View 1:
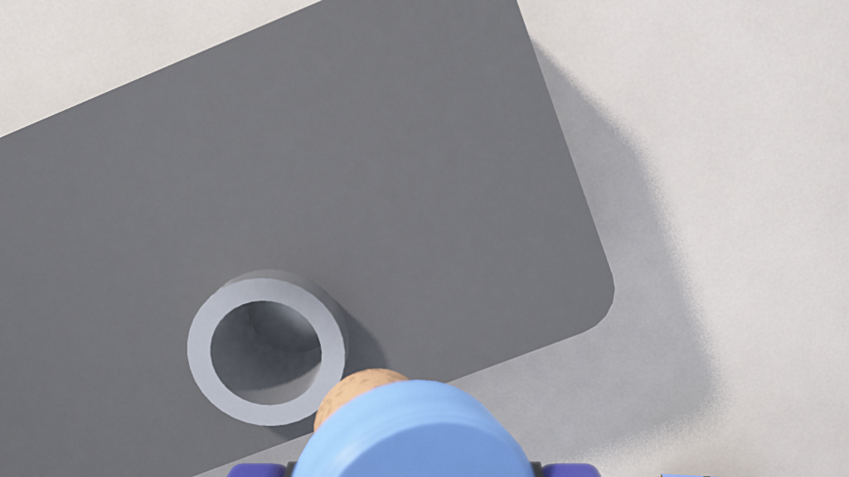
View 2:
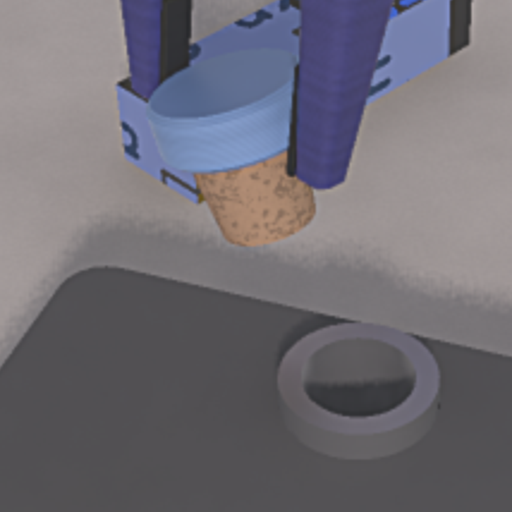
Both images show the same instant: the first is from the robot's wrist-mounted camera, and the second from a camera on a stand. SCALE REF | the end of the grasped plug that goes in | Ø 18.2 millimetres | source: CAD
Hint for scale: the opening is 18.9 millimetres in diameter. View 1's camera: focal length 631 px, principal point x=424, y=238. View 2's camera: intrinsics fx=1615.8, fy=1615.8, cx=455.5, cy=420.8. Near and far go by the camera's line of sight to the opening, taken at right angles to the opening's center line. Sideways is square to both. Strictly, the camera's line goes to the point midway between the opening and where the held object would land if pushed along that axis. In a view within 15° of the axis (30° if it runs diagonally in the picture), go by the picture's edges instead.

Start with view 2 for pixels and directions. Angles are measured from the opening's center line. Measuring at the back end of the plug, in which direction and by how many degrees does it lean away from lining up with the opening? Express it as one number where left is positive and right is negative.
+14°
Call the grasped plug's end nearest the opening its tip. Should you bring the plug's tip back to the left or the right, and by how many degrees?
The left, 14°
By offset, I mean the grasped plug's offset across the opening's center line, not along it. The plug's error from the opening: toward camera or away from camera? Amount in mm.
Away from camera, 14.0 mm.
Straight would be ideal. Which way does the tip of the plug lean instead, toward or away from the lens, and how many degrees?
Toward the lens, 11°
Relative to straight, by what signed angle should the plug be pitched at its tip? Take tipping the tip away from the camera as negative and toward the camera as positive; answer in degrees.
-11°
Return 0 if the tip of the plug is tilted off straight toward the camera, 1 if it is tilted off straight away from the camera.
0
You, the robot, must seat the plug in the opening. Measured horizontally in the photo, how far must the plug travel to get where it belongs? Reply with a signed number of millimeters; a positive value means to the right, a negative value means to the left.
+13.7 mm
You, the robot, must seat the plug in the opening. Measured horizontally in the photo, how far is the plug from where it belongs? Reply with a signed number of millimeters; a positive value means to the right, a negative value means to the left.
-13.7 mm
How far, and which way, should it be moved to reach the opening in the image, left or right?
13.7 mm right
